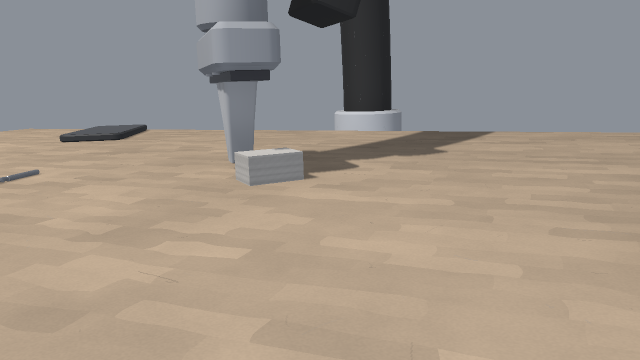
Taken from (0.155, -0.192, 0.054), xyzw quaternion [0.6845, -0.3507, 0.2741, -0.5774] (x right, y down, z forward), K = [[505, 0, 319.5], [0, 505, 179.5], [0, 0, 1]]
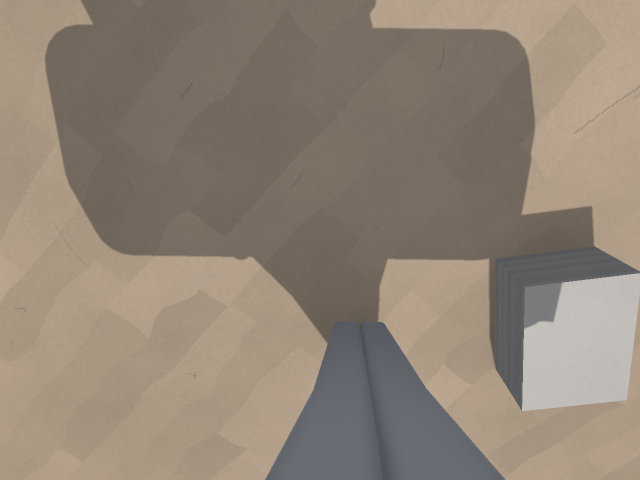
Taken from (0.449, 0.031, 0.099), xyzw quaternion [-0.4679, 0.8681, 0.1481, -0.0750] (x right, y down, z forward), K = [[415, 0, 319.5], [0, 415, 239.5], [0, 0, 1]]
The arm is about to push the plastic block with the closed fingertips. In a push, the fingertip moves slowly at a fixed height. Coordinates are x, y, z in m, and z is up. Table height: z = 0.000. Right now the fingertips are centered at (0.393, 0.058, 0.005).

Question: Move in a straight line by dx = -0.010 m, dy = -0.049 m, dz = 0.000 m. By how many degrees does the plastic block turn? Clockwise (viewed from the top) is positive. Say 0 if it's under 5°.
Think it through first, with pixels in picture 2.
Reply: The push goes from (358, 344) to (546, 280).
In picture 2, it goes mostly right.
The center of mass is at (558, 327). Projected to the push's height, it's at (551, 319).
The push's line passes above the center of mass.
Pushing right, above the center of mass, turns it clockwise.
Answer: 34

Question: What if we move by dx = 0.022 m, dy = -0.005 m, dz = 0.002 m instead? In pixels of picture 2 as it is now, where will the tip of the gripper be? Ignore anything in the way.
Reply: (330, 274)

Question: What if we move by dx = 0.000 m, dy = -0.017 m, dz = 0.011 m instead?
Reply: (424, 339)
